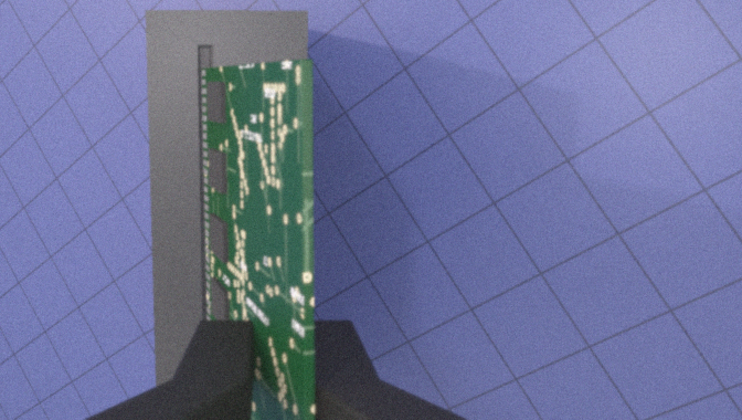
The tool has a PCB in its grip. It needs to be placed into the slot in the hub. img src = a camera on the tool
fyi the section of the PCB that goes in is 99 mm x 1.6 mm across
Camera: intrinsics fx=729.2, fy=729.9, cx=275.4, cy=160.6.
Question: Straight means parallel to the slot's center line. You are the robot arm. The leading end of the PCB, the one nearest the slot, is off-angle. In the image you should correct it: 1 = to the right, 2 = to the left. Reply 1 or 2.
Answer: 1
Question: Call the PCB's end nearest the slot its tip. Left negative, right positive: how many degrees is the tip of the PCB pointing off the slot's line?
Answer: -10.4°
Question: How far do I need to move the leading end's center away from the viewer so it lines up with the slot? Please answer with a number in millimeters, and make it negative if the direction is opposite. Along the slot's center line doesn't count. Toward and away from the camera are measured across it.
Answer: -4.1
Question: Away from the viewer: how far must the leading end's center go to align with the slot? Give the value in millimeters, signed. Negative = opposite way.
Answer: -4.1
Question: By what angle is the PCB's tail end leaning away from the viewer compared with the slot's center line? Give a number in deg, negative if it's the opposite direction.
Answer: -1.3
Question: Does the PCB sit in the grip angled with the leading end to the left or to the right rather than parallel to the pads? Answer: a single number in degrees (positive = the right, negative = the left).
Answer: -17.5
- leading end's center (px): (209, 284)
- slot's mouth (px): (208, 262)
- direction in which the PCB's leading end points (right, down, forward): [-0.30, -0.10, 0.95]
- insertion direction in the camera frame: [-0.13, -0.15, 0.98]
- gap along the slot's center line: 3.7 mm
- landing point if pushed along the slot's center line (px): (208, 279)
